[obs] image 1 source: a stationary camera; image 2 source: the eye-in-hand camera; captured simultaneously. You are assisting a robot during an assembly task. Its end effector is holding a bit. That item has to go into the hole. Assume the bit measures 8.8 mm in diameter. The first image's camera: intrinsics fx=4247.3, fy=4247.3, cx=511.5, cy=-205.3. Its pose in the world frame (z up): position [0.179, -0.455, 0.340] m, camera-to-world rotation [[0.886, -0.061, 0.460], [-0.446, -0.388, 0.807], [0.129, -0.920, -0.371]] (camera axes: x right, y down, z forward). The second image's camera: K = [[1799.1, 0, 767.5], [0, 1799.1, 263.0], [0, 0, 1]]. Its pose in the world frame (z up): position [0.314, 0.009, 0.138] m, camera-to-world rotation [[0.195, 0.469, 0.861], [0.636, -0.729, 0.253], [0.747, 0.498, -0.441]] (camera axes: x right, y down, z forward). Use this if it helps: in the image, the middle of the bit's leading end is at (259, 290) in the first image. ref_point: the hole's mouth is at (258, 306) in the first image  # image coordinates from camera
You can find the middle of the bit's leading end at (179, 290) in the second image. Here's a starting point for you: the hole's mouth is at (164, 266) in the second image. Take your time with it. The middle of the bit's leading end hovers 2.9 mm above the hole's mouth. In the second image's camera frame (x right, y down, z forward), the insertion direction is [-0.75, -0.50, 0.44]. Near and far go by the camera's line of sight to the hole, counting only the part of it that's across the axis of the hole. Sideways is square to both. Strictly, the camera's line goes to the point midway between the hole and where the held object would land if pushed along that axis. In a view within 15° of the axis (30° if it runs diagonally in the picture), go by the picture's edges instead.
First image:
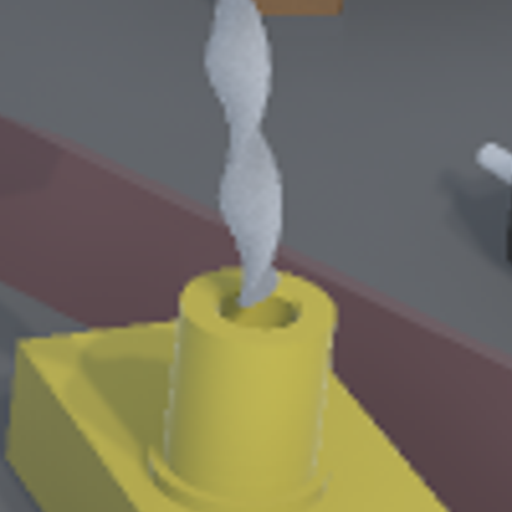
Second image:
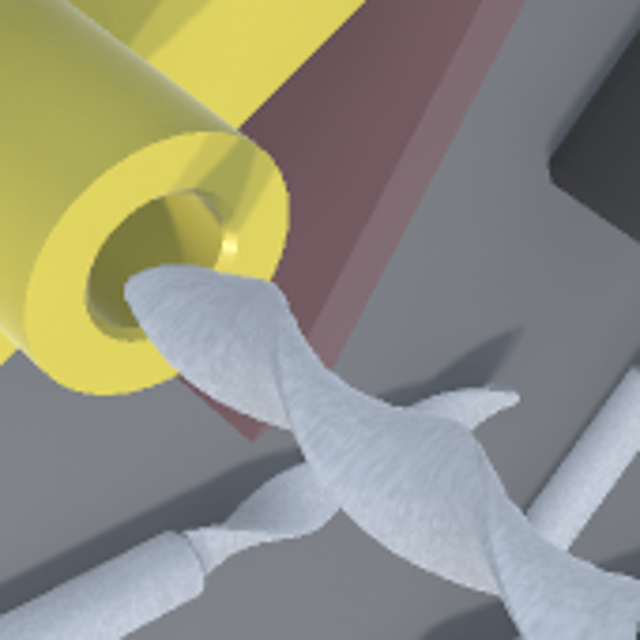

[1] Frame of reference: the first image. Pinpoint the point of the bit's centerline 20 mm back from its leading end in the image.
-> (247, 168)
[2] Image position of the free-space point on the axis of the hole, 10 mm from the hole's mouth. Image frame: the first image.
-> (265, 243)
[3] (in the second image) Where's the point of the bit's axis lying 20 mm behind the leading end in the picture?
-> (334, 413)
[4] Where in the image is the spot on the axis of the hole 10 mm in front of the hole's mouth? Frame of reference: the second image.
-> (249, 337)
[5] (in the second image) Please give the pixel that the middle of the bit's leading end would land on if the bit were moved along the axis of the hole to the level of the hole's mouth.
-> (154, 269)
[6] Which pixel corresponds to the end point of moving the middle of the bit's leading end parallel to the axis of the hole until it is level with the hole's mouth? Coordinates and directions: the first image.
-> (256, 308)
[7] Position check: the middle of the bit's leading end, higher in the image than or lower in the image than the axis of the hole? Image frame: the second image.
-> Lower
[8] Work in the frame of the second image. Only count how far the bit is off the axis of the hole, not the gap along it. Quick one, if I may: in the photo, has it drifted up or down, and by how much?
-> Down, 0.6 mm
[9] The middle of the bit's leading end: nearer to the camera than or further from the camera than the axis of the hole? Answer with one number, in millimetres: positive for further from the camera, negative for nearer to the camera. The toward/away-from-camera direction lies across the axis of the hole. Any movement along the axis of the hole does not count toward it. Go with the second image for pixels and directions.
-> -0.5
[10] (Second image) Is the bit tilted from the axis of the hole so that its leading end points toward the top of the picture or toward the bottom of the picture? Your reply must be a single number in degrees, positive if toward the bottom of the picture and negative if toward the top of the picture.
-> +1
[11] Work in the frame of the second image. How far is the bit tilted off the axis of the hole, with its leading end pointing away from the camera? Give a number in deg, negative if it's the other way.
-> +11
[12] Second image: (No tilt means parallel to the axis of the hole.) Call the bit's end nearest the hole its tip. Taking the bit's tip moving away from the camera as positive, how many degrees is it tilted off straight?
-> 11°
